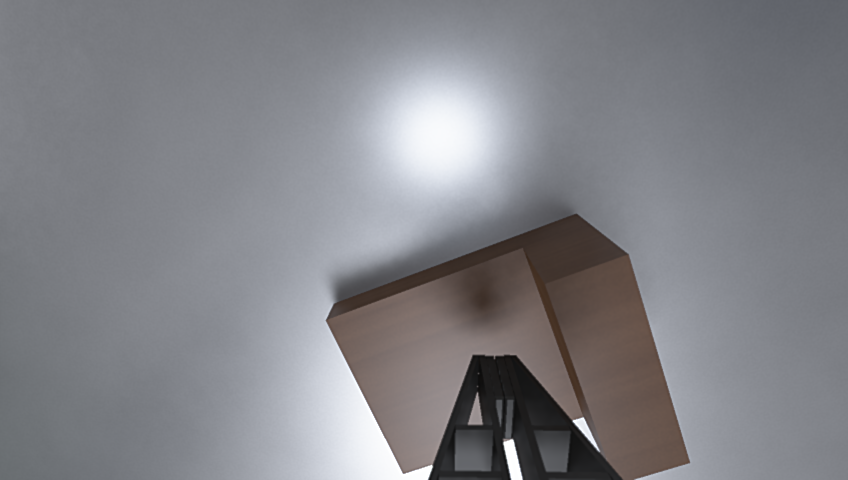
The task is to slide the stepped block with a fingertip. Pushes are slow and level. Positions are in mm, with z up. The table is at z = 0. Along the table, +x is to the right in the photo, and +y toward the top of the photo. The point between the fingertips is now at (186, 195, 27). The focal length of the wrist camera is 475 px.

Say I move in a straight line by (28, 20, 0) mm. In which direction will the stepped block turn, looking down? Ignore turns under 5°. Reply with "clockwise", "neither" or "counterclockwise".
clockwise

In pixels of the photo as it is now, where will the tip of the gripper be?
(607, 304)

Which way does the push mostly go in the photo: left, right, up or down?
right

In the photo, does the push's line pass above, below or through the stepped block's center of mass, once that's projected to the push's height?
Above it

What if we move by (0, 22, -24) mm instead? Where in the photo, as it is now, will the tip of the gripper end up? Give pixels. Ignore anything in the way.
(486, 263)

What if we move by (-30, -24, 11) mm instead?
(377, 476)

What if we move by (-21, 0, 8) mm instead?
(414, 391)

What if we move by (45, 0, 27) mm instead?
(725, 446)

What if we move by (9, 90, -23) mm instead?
(532, 17)

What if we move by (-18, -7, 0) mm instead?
(425, 394)

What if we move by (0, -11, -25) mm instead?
(482, 359)
